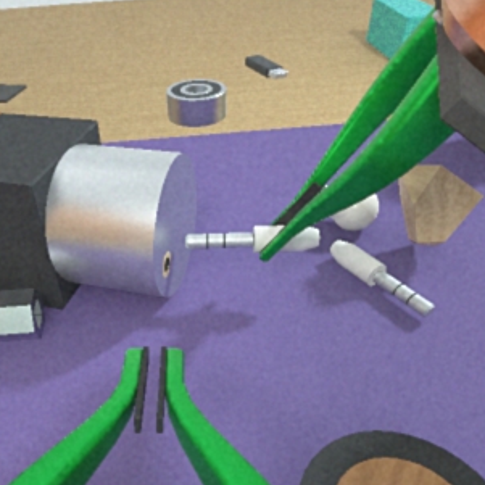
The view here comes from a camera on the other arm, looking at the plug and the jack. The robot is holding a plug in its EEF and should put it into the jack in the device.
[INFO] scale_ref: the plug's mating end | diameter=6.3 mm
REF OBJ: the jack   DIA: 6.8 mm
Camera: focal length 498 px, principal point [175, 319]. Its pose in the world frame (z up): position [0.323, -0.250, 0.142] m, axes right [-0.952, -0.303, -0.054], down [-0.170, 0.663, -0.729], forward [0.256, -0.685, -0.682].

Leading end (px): [185, 241]
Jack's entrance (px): [166, 264]
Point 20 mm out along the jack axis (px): [211, 271]
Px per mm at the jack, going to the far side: 0.7
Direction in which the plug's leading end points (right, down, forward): [-1.00, 0.02, 0.07]
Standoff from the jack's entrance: 4.8 mm
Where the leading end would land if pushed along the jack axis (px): [175, 240]
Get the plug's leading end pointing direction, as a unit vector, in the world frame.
[0.96, 0.26, -0.01]
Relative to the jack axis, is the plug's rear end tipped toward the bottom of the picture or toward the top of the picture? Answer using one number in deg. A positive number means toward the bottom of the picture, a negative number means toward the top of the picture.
-10
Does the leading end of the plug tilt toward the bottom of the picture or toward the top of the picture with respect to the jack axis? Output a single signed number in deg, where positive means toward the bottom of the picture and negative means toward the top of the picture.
10
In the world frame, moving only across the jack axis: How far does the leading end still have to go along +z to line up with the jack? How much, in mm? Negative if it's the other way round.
-3.8
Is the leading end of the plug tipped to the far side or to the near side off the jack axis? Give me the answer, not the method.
Near side
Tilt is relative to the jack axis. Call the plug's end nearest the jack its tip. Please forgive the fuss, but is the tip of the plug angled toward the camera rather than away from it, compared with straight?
Yes
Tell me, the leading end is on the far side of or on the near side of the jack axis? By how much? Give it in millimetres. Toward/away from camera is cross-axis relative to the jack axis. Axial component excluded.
Can't tell exactly from this view: somewhere between 1.0 mm to the far side and 12.0 mm to the far side. A closer look or another angle would help.
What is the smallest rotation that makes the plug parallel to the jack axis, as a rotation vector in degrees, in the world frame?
[0, -1, -15]
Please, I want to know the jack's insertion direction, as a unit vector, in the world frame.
[1.00, 0.00, 0.00]
